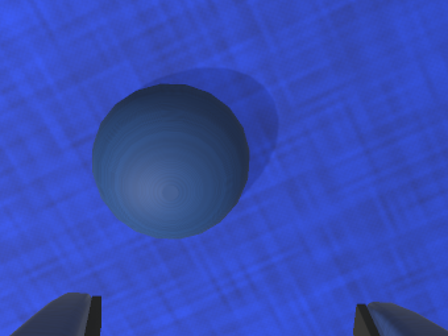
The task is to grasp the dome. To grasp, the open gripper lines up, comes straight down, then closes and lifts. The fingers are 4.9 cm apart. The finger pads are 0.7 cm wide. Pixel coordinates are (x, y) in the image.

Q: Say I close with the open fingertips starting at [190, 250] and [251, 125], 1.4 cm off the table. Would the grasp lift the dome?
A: No
